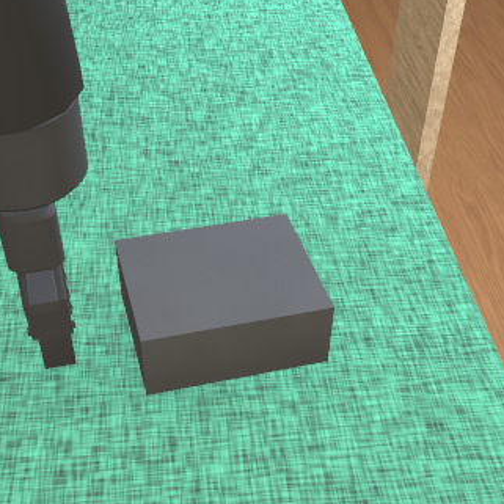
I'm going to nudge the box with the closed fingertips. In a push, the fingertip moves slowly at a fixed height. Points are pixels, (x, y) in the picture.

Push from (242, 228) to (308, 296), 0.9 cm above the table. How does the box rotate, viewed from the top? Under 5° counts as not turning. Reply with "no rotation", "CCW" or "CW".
CW
